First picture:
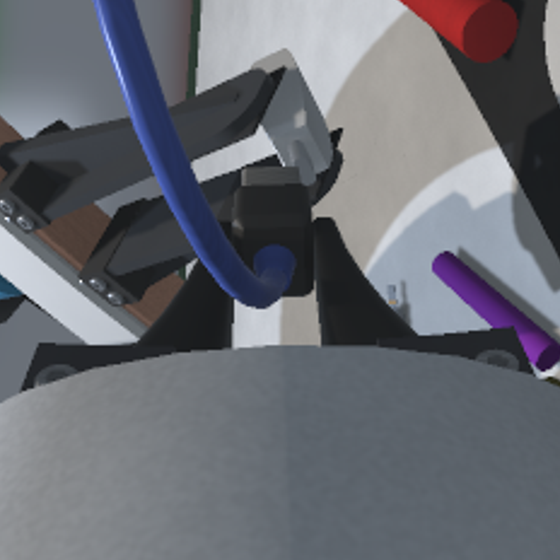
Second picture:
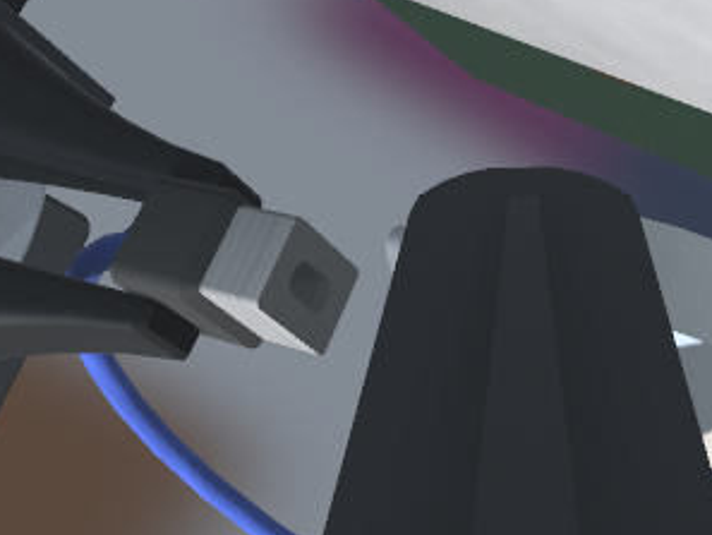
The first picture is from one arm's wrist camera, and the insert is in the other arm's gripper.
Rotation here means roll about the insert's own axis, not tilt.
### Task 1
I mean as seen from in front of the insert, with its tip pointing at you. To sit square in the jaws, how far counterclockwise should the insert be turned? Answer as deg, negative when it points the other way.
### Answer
15
